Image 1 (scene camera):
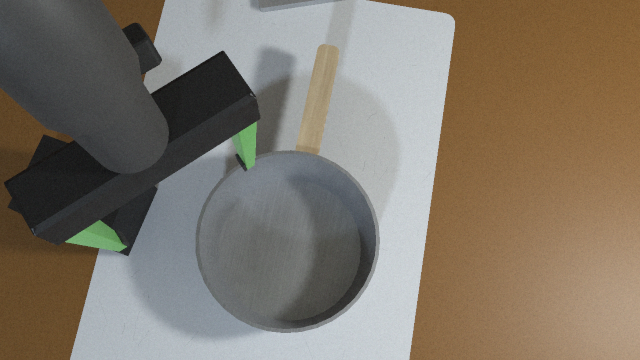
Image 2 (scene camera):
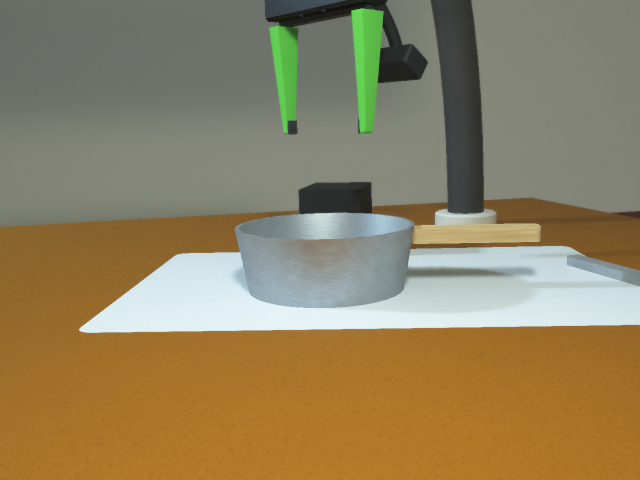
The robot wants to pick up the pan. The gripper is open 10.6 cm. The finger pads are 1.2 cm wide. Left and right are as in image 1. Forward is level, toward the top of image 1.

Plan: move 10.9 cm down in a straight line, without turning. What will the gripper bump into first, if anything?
Nothing
